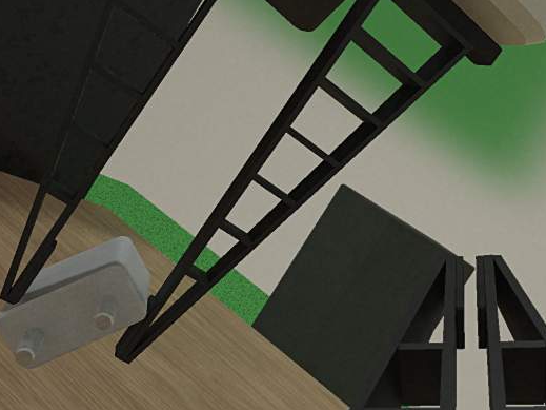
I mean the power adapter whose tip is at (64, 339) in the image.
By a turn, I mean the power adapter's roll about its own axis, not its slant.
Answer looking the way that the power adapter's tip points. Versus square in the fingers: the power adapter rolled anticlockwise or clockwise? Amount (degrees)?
31° anticlockwise
